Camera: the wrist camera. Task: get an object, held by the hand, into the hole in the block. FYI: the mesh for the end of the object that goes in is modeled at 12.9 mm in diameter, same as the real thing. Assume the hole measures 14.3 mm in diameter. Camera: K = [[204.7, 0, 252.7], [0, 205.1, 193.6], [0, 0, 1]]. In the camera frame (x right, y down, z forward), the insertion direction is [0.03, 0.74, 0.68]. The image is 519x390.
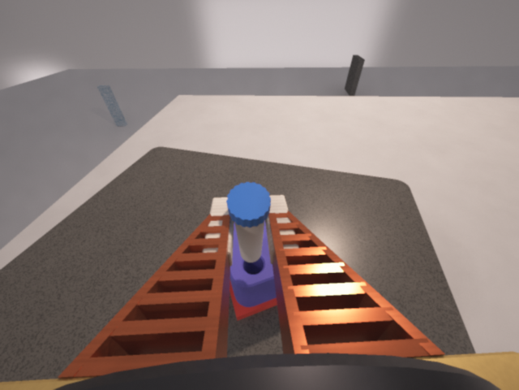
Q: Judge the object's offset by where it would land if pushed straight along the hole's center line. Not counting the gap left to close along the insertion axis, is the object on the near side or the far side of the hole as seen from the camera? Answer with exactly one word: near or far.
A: near

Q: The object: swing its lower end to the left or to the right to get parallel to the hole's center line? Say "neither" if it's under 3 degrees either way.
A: neither

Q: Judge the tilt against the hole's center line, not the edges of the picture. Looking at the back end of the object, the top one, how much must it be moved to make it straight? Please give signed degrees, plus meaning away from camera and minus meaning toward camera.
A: +14°
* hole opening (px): (253, 263)
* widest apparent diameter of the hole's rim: 21 px
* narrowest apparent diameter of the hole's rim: 19 px
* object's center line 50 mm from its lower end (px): (249, 214)
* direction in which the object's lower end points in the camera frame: [0.00, 0.55, 0.84]
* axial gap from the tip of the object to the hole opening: 19.0 mm
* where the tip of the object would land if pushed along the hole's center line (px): (251, 267)
